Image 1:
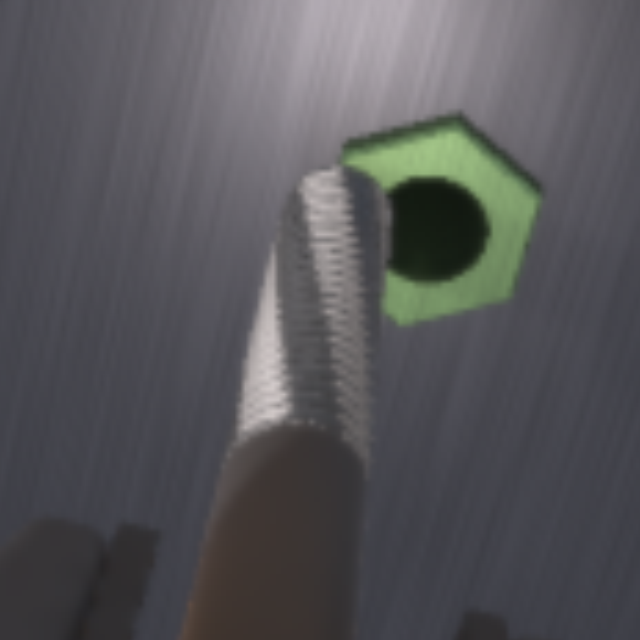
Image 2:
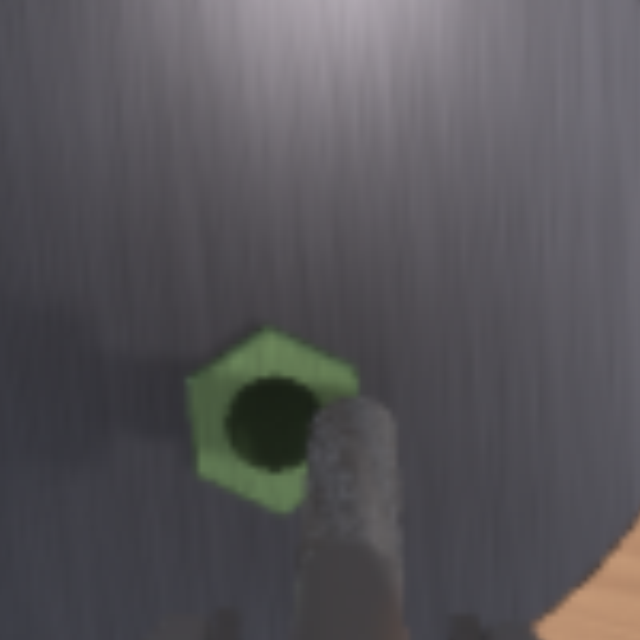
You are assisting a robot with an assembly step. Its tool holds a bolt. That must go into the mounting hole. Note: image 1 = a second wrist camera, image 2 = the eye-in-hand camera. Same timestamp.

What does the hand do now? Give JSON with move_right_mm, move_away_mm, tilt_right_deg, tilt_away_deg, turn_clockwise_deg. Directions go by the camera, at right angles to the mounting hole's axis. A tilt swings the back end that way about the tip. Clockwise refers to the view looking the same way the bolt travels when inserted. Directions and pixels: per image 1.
{"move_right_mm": 6.9, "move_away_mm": 1.6, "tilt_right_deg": -2, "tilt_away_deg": 4, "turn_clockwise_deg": 0}
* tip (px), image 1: [337, 211]
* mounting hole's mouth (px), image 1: [428, 230]
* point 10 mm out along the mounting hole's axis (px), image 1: [420, 311]
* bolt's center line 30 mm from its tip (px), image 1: [292, 493]
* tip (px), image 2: [352, 434]
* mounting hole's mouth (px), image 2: [275, 424]
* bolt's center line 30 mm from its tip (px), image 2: [349, 592]
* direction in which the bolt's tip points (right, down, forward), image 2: [0.05, -0.25, 0.97]
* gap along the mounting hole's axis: 0.2 cm
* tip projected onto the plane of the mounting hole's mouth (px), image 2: [352, 429]
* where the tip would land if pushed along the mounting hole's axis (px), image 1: [340, 199]

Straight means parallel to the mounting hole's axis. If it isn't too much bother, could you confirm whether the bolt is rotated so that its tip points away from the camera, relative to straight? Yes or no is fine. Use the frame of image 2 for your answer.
No
